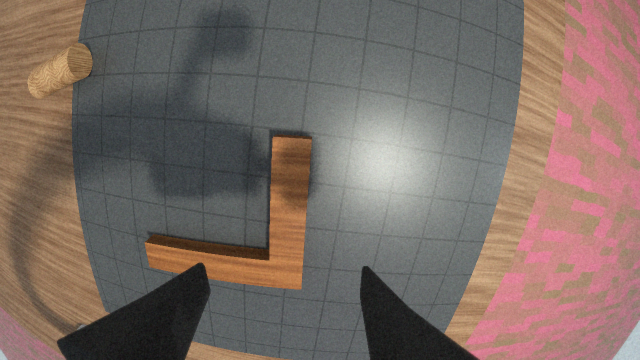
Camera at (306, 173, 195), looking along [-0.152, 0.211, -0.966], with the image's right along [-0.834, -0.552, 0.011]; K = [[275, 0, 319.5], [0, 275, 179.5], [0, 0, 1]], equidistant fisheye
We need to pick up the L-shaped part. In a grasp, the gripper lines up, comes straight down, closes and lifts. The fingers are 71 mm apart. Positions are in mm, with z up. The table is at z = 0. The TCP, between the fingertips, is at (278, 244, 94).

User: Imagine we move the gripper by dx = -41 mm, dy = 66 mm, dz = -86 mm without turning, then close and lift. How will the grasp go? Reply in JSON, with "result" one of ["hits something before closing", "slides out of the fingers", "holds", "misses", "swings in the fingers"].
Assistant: {"result": "misses"}

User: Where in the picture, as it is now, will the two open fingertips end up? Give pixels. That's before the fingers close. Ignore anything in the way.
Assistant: (255, 293) and (337, 295)
